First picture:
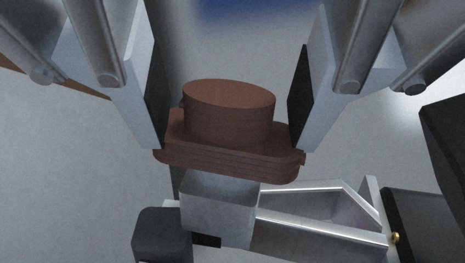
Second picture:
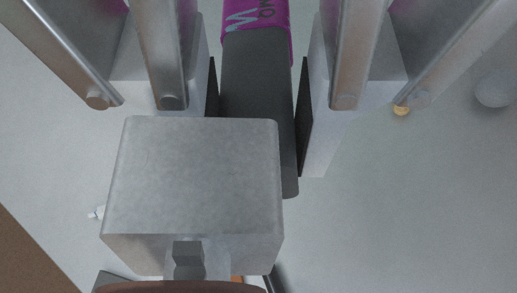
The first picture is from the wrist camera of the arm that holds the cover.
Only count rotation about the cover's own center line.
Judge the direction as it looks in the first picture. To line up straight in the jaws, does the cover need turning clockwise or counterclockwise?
Counterclockwise
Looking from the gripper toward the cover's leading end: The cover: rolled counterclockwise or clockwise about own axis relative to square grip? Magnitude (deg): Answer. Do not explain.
Clockwise, 11.8°
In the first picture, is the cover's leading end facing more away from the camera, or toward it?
Away
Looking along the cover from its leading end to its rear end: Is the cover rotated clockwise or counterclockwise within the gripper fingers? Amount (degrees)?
Counterclockwise, 11.8°
